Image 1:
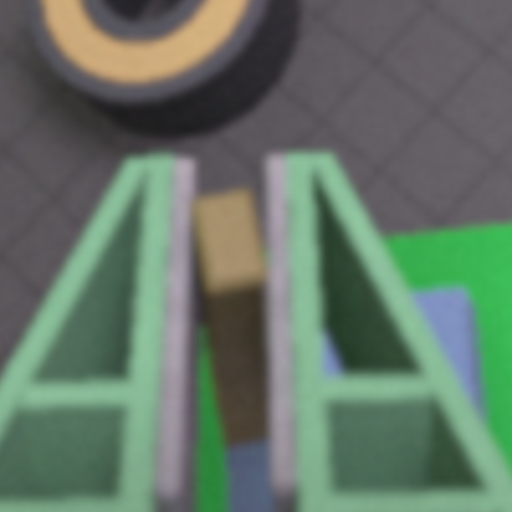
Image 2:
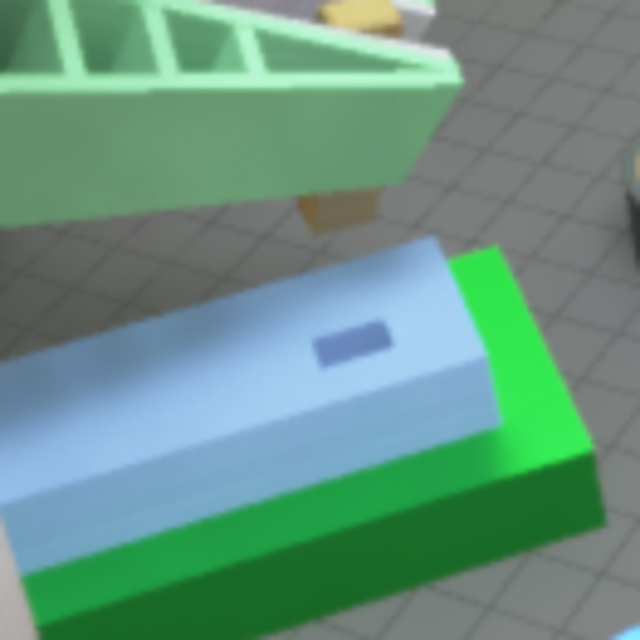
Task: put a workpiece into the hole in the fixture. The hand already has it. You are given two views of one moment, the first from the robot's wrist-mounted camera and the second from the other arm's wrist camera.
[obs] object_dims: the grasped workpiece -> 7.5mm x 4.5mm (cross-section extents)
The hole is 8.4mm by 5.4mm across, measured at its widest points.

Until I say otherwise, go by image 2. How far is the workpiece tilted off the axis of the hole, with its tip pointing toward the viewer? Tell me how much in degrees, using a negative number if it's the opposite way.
-12.9

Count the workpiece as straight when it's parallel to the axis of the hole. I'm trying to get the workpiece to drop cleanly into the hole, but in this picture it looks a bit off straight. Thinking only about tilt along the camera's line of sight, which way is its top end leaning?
Toward the camera

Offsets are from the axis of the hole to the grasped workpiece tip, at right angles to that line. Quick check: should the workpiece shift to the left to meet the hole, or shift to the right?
It should shift to the left.

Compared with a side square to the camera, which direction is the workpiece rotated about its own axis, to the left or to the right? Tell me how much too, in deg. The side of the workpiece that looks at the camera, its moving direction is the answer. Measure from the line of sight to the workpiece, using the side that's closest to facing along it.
right, 28.3°

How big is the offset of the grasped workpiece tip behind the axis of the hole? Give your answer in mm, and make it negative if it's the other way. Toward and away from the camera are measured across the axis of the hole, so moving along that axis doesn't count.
+11

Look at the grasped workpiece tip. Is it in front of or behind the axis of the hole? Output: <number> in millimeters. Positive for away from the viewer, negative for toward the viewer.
+11

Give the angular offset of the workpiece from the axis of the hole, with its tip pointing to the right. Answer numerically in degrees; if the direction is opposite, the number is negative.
-14.6

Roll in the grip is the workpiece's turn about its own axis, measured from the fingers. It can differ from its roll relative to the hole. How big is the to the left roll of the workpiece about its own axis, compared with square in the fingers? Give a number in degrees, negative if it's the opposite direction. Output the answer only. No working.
-10.2

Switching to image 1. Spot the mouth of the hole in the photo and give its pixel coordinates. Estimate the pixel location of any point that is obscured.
[381, 438]

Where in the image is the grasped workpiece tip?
[241, 406]

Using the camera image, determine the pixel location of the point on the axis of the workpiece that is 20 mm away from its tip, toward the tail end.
[233, 304]

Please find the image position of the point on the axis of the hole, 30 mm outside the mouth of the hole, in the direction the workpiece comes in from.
[311, 391]

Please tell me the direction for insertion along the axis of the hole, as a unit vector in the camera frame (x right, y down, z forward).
[0.25, 0.29, 0.92]

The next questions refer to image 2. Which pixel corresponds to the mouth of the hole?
[352, 343]

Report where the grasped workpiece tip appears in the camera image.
[336, 217]

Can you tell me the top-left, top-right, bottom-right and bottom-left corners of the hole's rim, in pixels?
[310, 340], [383, 318], [394, 347], [321, 369]

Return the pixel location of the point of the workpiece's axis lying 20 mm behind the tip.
[352, 87]

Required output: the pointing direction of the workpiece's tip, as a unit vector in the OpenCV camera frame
[-0.22, 0.62, 0.76]

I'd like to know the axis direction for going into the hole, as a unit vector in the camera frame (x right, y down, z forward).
[0.09, 0.73, 0.68]

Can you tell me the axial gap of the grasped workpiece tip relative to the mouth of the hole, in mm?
9 mm

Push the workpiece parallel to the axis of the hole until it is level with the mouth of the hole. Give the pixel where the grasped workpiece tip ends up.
[354, 282]

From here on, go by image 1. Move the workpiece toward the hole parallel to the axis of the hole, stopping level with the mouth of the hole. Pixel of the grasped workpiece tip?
[267, 419]

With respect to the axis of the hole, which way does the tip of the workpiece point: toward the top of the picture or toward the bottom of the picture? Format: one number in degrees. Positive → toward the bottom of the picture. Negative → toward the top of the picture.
+14.5

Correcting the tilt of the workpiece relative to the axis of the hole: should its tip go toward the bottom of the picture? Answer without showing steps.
no
